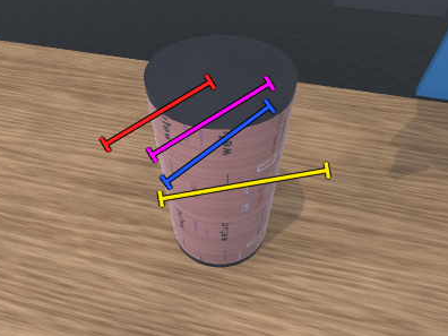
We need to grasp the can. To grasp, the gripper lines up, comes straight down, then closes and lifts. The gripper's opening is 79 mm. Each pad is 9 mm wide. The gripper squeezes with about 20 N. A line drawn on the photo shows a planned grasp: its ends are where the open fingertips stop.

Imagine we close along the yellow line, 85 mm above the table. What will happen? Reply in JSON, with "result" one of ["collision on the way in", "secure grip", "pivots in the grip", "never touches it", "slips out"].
{"result": "slips out"}
